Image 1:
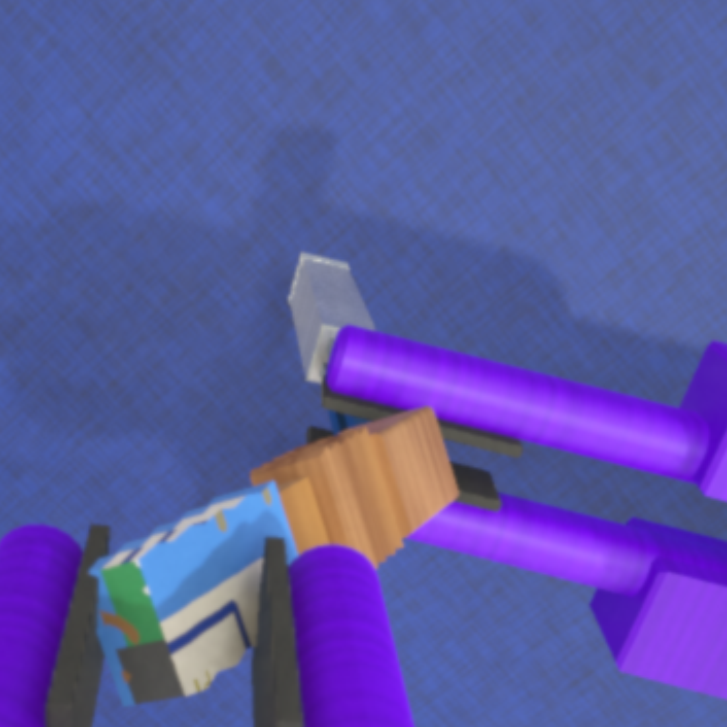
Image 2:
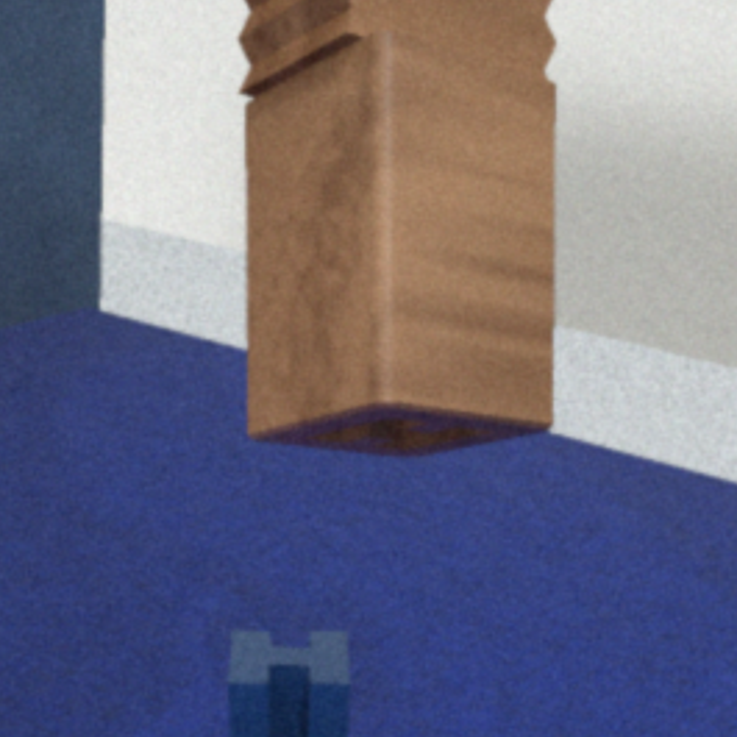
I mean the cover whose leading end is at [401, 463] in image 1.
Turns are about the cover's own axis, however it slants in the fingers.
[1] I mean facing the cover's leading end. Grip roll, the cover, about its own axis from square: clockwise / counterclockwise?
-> clockwise

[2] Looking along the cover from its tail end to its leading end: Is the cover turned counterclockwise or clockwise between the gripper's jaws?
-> counterclockwise

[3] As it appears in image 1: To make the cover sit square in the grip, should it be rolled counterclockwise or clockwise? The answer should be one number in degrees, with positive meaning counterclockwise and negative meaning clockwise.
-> -26
